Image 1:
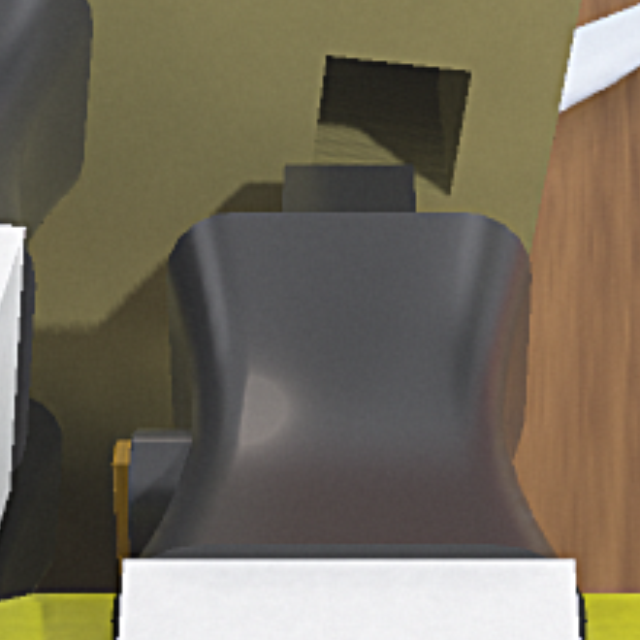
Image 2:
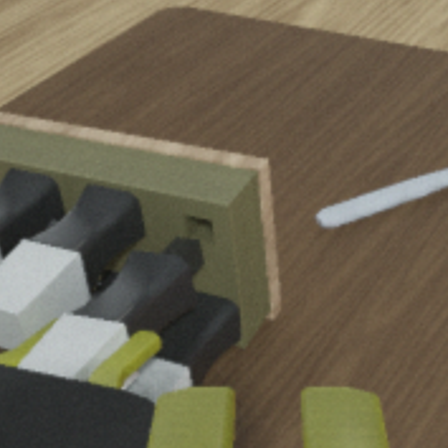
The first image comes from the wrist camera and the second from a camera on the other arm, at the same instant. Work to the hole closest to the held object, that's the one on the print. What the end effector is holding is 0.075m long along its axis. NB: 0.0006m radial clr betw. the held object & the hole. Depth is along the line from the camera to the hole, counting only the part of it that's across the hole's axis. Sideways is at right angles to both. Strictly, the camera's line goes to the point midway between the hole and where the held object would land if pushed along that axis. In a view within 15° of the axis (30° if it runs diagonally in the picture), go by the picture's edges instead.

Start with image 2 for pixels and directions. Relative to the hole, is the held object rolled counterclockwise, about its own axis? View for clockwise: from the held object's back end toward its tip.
yes

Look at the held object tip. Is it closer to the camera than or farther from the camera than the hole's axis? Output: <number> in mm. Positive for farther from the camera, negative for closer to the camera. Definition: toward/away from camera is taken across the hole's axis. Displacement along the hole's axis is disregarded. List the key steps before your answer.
Image 2: tip at (190,249), hole at (199,230)
Image 1: tip at (349,217), hole at (389,127)
Let g be the gap along the axis, d the offset away from image 2's camera, and s the offset to the right in image 2
s ≈ 1.8 mm
In image 2 it looks 6.1 mm out along the axis: 0.72 g + 0.69 d = 6.1
In image 1 it looks -3.1 mm across the axis (right is positive): -0.76 d + 0.65 s = -3.1
Solving: g = 3.1 mm, d = 5.6 mm
Answer: +5.6

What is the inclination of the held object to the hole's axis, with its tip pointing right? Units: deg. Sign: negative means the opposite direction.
+2

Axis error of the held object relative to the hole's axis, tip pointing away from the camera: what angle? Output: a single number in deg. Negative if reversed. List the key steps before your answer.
If it were straight, the held object would be seen about 48° from end-on
It's seen about 46° from end-on
Its back end leans 48 - 46 = 2° closer to the camera, so its tip points farther from the camera
Answer: +2
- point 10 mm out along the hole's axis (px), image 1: (394,202)
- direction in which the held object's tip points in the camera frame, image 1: [0.00, -0.47, 0.89]
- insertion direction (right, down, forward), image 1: [-0.01, -0.50, 0.86]
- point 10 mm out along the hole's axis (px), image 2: (183,249)
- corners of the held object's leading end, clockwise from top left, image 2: (177,237), (199,239), (204,261), (182,259)
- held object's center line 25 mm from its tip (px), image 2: (147,295)
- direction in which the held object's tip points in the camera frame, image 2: [0.44, -0.49, 0.75]
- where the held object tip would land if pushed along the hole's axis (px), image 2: (195,243)
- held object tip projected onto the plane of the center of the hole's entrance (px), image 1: (348,194)
